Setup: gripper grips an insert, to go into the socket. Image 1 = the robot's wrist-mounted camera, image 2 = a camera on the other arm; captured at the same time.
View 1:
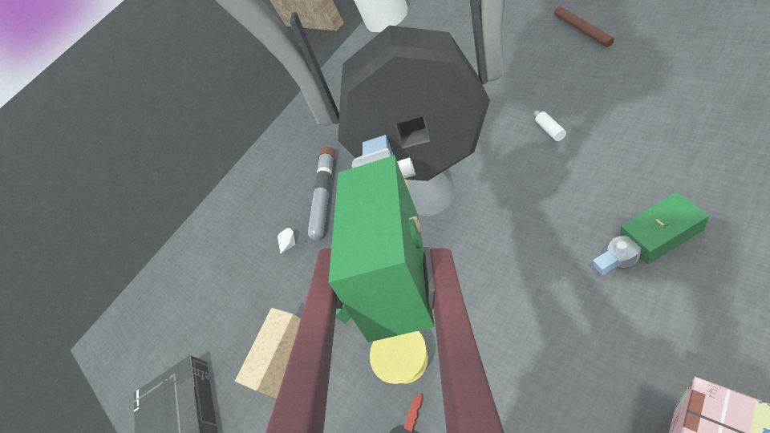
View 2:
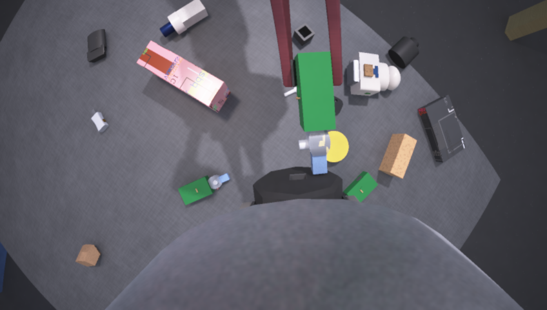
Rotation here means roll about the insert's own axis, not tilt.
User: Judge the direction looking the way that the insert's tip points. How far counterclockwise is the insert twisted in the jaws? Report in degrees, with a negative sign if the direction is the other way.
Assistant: 19
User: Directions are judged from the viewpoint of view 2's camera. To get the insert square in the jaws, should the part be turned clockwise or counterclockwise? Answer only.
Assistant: clockwise
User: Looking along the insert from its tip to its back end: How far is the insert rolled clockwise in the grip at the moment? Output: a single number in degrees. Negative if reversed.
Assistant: 19
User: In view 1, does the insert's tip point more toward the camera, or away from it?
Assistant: away
